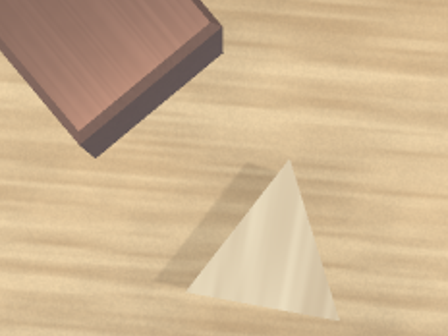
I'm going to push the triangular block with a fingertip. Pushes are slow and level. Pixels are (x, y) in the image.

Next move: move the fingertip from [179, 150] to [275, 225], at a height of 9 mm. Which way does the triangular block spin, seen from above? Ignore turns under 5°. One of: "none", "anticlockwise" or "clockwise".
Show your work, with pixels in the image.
In the image, it goes mostly right.
The center of mass is at [268, 257].
The push's line passes above the center of mass.
Pushing right, above the center of mass, turns it clockwise.
Answer: clockwise
